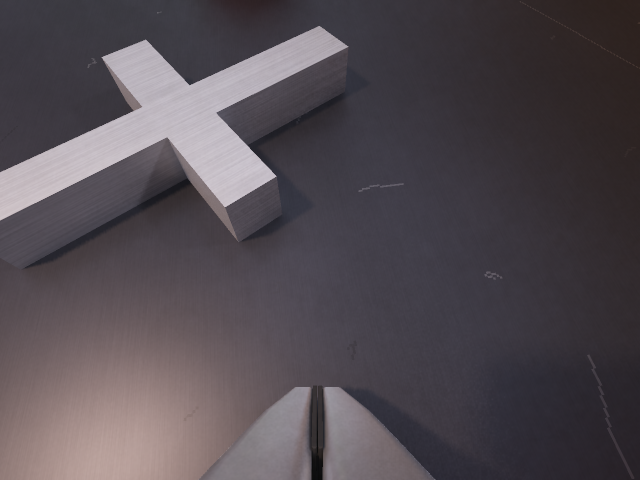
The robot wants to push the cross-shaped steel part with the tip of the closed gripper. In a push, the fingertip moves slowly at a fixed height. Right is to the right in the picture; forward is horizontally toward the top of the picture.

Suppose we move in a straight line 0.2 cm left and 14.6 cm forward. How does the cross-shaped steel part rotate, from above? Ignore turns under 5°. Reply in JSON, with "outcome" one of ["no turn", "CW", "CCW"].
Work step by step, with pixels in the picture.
The push goes from [317, 411] to [314, 53].
In the picture, it goes mostly up.
The center of mass is at [188, 132]. Projected to the push's height, it's at [191, 138].
The push's line passes right of the center of mass.
Pushing up, right of the center of mass, turns it counterclockwise.
Answer: {"outcome": "CCW"}
